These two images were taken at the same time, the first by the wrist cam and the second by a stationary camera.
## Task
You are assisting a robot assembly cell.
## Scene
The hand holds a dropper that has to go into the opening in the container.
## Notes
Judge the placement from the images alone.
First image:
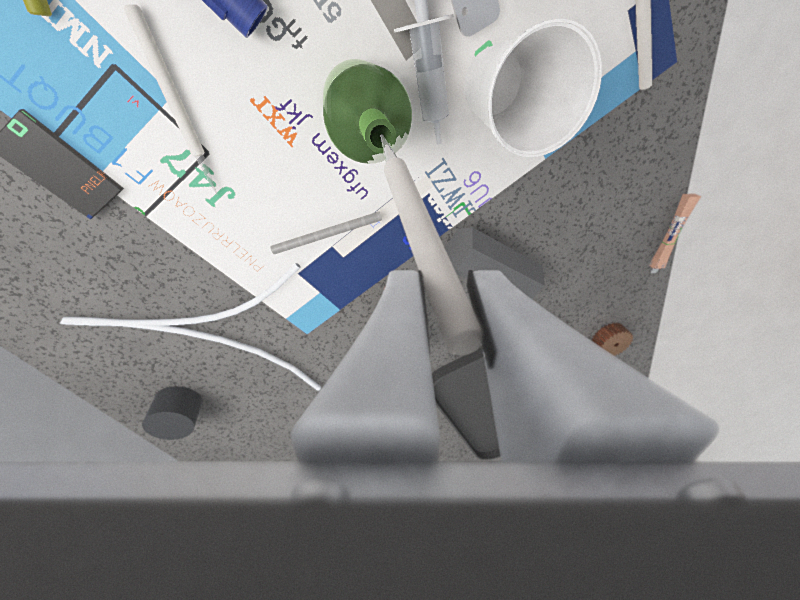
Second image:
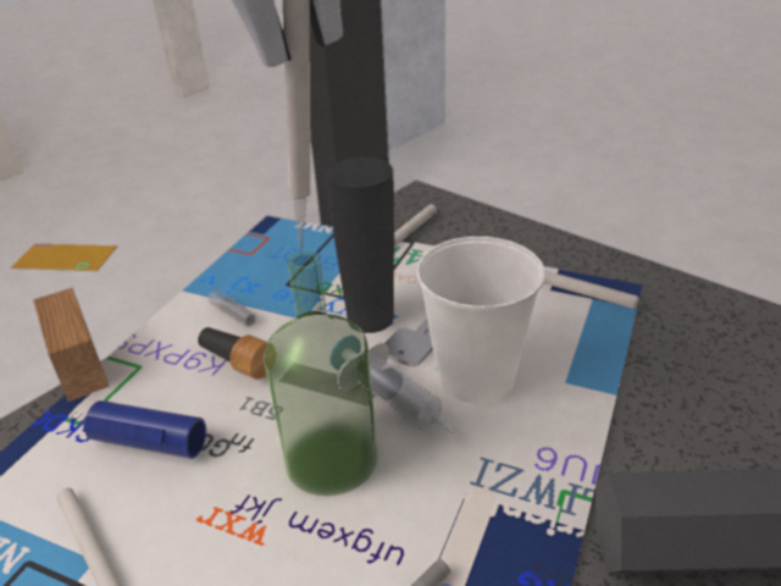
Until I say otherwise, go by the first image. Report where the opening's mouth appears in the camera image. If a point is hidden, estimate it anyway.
(380, 136)
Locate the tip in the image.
(381, 135)
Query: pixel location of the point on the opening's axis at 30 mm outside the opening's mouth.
(393, 156)
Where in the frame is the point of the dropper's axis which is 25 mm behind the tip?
(394, 166)
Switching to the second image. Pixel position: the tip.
(301, 249)
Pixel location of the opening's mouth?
(303, 260)
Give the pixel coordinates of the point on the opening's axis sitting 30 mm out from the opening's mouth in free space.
(294, 189)
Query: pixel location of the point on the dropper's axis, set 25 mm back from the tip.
(300, 196)
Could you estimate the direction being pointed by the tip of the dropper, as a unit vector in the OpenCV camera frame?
[-0.07, 0.72, 0.69]
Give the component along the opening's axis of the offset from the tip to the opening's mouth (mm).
4.1
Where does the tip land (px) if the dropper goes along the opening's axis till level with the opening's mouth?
(302, 259)
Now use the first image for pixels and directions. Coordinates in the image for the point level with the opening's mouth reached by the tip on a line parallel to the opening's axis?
(380, 133)
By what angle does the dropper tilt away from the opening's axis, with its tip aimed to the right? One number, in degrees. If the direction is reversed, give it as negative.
-1
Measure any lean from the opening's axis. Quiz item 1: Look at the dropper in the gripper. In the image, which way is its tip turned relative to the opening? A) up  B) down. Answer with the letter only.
A
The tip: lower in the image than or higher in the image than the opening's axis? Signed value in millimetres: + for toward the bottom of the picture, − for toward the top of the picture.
-1.1
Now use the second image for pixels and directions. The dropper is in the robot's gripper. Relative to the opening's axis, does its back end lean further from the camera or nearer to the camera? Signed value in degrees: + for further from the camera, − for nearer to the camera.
-9
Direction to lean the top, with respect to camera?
Away from the camera.
